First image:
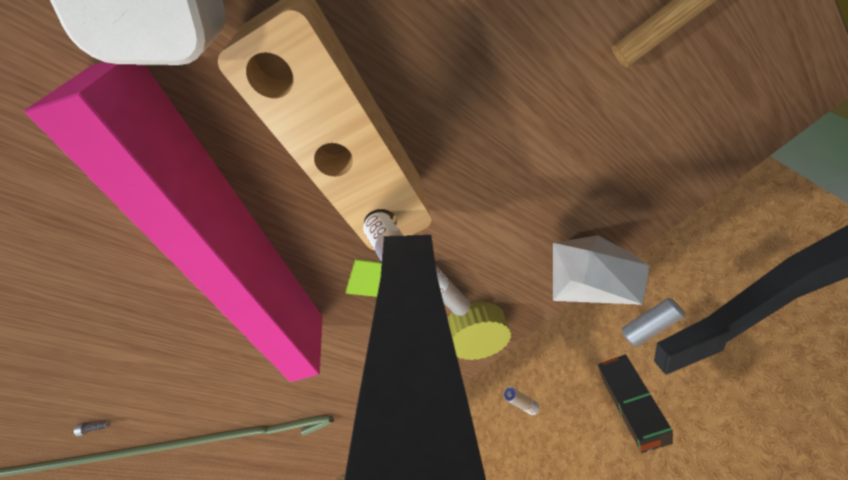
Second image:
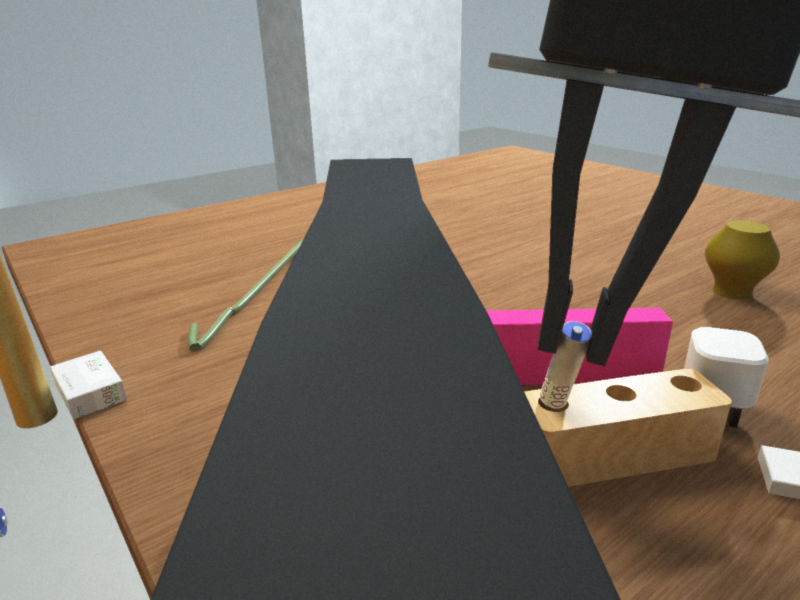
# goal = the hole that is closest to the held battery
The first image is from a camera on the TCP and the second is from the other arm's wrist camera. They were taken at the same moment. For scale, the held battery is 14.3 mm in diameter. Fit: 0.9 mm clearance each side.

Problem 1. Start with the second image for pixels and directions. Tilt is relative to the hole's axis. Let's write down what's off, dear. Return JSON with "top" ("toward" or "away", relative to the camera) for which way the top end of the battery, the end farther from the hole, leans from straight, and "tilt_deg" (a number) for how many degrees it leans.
{"top": "toward", "tilt_deg": 14.5}
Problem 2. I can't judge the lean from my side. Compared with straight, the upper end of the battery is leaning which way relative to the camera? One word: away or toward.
toward
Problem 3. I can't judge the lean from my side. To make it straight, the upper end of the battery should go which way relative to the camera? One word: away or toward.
away
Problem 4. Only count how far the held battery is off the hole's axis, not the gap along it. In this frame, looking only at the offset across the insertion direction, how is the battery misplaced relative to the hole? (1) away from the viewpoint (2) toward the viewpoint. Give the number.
1
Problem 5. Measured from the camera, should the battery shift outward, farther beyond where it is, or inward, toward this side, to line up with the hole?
Inward
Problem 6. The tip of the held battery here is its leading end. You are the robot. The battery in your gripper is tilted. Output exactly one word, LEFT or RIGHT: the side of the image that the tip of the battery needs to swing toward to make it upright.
RIGHT
